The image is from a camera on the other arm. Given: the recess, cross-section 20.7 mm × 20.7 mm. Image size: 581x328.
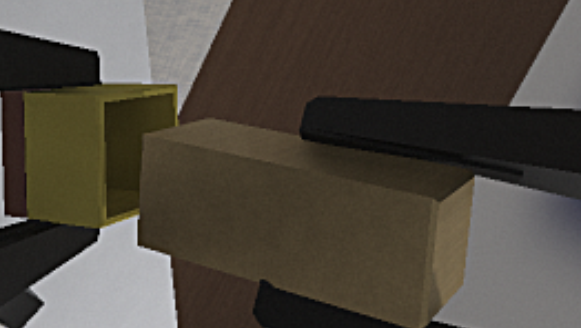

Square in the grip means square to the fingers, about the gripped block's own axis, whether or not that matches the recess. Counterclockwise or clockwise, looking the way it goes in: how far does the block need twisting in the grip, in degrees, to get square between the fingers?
clockwise, 30 degrees

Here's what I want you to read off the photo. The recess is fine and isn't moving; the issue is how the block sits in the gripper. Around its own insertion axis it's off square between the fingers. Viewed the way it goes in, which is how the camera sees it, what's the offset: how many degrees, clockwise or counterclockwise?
30 degrees counterclockwise

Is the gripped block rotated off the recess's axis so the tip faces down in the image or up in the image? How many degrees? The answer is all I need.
up, 7°

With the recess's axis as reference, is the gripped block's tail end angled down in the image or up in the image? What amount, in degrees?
down, 7°

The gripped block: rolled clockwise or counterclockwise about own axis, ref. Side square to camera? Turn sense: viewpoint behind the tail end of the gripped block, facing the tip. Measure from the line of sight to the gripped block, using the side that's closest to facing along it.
counterclockwise

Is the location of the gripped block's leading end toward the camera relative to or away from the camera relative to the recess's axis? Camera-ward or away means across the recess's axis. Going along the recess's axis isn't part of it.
away

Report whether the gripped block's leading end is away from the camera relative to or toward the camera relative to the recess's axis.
away

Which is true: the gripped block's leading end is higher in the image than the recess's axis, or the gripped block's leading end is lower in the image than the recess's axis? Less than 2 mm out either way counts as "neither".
lower

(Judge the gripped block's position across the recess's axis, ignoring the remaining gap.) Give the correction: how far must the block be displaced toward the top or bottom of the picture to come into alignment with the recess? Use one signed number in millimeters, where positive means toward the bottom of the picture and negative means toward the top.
-4.3 mm
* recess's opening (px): (142, 152)
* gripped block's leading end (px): (171, 177)
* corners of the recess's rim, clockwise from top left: (103, 102), (174, 92), (176, 195), (106, 219)
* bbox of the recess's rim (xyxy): [103, 92, 176, 219]
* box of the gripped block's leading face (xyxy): [136, 122, 203, 238]
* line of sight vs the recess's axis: 52°
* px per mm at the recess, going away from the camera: 3.3
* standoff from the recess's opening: 6.4 mm
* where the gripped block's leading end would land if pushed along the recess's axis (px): (144, 175)
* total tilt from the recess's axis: 7°
